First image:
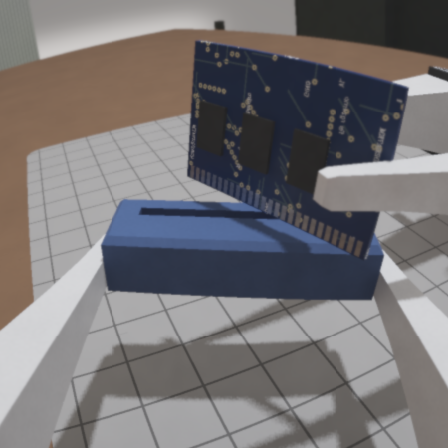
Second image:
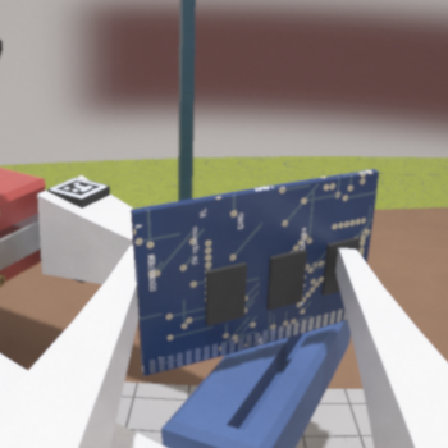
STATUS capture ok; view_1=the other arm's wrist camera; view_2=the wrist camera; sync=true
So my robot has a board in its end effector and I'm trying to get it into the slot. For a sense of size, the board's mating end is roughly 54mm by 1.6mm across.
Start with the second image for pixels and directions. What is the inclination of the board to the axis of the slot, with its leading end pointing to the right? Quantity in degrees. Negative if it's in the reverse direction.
-1
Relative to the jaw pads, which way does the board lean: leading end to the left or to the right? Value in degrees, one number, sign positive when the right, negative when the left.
0
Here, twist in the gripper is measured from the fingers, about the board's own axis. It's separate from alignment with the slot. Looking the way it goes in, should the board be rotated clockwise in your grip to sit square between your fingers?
Yes
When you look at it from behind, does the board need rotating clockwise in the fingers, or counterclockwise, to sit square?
clockwise
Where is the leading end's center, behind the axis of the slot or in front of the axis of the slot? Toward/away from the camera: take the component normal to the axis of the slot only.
in front
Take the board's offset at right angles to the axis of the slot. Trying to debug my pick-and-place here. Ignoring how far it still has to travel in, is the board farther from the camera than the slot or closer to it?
Closer
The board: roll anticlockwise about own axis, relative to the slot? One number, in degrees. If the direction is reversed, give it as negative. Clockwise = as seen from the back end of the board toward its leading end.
-40
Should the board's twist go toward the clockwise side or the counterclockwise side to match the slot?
counterclockwise
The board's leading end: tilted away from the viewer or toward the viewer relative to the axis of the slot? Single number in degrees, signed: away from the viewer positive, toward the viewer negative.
5
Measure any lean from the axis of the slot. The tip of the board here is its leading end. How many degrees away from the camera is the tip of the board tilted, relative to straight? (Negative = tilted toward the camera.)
5°
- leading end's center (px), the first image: (267, 212)
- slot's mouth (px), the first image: (248, 214)
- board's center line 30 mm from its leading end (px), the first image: (284, 89)
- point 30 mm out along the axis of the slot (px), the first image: (253, 100)
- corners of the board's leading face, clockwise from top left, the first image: (188, 177), (192, 176), (364, 256), (361, 259)
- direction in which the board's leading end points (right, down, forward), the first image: [-0.06, 0.87, 0.49]
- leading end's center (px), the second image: (258, 344)
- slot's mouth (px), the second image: (286, 354)
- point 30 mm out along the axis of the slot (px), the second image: (293, 232)
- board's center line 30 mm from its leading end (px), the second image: (266, 222)
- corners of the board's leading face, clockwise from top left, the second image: (145, 371), (352, 314), (356, 318), (147, 376)
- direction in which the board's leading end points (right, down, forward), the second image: [0.03, 0.89, 0.46]
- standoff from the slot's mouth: 3.9 mm
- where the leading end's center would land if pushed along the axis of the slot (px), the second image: (258, 358)
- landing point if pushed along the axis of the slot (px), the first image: (266, 226)
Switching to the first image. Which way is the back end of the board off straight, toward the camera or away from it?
Away from the camera, by 3°.
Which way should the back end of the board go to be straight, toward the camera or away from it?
Toward the camera, by 3°.
